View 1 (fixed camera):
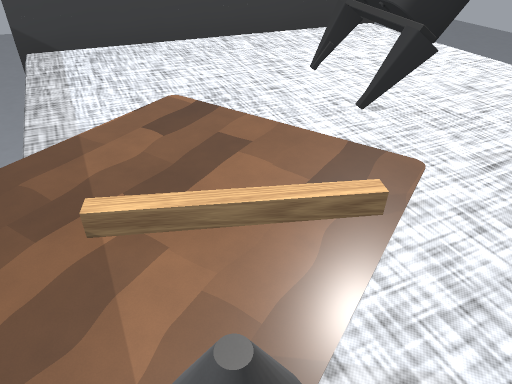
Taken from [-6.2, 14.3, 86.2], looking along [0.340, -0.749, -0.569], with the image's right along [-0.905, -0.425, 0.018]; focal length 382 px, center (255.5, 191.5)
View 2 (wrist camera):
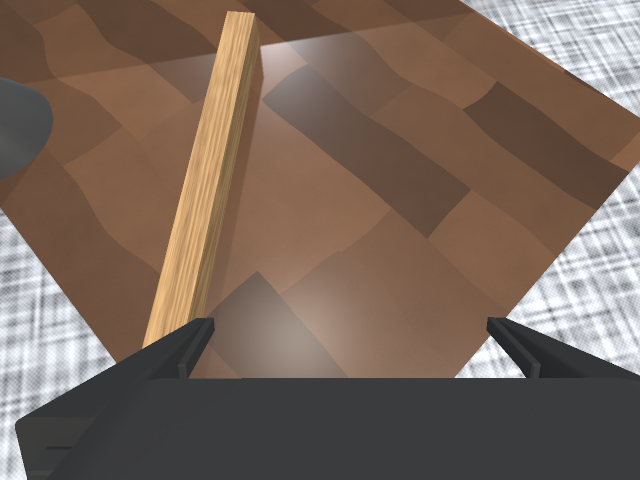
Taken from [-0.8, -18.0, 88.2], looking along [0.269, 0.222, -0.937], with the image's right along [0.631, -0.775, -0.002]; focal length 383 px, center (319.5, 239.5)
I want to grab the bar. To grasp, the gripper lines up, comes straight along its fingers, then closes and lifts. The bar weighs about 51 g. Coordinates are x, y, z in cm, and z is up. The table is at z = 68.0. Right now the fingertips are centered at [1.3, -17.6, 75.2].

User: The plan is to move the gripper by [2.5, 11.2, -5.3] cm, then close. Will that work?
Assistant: Yes.
